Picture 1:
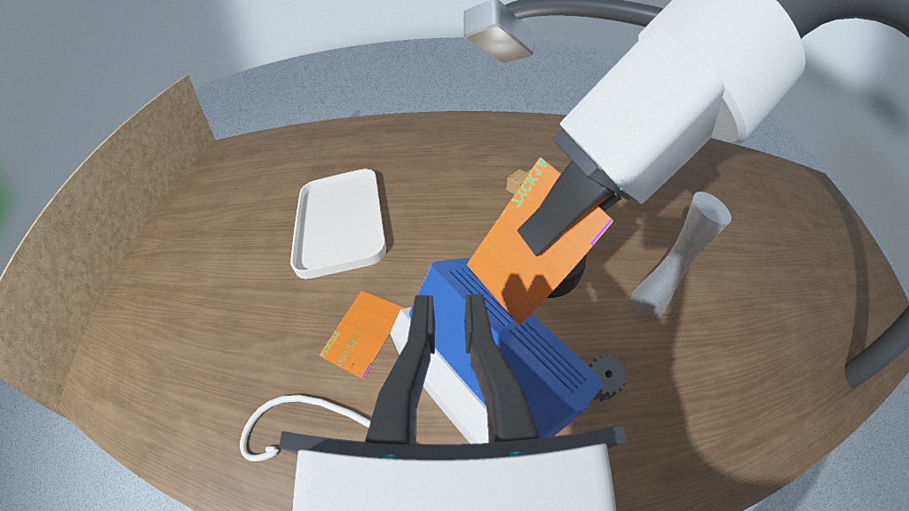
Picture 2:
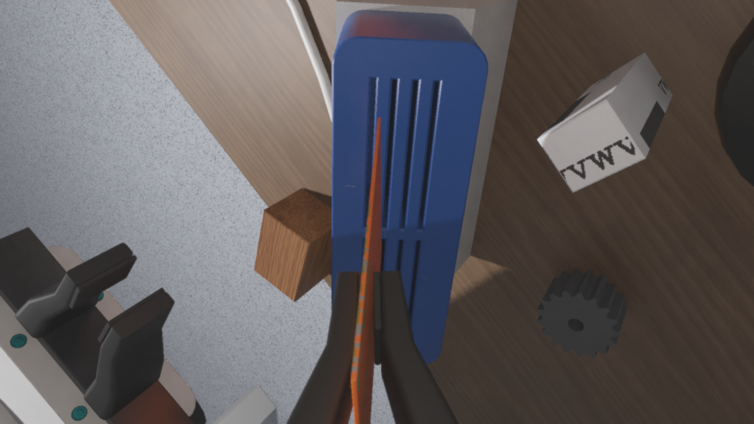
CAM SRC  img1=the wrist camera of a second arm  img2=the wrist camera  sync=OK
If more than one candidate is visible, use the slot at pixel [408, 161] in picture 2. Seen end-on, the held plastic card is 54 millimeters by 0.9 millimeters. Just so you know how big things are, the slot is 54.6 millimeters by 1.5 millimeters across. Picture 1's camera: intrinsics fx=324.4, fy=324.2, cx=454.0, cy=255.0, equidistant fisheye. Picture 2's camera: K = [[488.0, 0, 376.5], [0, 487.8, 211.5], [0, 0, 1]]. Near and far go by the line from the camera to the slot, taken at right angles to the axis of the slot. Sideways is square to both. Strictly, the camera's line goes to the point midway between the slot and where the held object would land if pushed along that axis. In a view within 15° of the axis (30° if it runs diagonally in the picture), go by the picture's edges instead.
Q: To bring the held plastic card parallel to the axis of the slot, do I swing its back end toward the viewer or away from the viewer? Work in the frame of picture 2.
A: toward
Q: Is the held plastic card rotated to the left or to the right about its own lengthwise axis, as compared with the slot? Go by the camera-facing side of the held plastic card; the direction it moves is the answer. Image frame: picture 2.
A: left
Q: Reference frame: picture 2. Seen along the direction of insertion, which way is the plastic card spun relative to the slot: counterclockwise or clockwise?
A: It's spun counterclockwise.
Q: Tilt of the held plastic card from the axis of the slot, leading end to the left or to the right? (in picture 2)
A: right
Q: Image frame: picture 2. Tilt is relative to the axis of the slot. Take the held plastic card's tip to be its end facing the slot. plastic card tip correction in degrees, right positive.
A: -3
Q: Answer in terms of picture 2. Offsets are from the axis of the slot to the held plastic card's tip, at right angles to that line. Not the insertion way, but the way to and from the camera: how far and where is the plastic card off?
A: 6.2 mm too far from the camera
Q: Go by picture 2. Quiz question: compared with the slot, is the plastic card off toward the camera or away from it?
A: Away from it
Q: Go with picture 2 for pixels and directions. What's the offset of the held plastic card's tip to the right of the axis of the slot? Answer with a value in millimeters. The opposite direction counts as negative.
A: -10.0
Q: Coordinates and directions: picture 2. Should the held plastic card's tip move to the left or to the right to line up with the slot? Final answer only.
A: right
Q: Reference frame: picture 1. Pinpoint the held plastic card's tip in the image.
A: (492, 294)
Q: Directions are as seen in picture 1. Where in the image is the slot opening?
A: (488, 293)
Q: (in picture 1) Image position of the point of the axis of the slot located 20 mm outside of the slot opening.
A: (501, 270)
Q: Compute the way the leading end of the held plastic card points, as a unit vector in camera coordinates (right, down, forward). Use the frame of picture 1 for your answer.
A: [-0.46, 0.71, 0.53]
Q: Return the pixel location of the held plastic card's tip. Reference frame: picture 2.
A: (379, 190)
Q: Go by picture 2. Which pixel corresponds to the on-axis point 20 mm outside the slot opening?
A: (411, 190)
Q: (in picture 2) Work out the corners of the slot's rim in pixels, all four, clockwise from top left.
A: (413, 84), (418, 84), (404, 227), (400, 227)
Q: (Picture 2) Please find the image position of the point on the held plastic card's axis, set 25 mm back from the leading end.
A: (375, 242)
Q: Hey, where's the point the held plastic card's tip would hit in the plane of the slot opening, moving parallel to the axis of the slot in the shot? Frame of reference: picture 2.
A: (379, 179)
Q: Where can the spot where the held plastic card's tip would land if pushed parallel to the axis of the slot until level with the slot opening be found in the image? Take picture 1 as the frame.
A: (487, 302)
